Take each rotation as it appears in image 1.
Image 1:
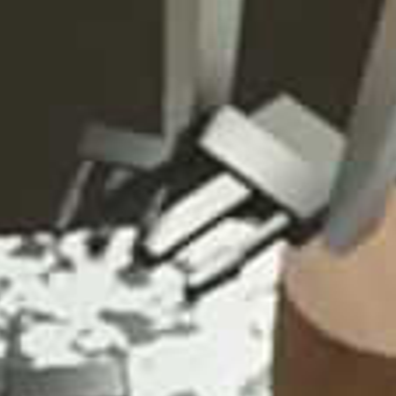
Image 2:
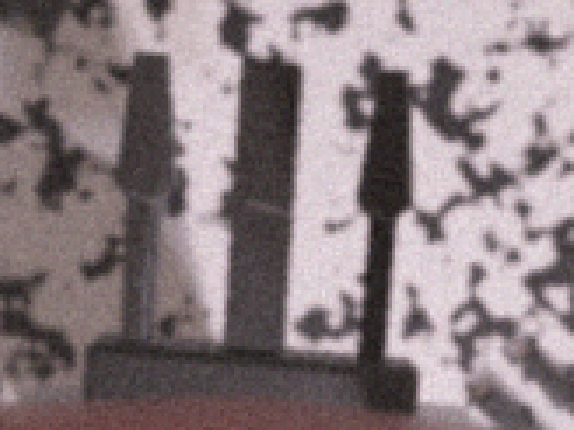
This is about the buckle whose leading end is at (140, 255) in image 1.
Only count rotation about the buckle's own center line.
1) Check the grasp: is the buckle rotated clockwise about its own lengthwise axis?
Yes

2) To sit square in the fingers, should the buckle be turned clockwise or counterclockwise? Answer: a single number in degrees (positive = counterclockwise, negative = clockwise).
6
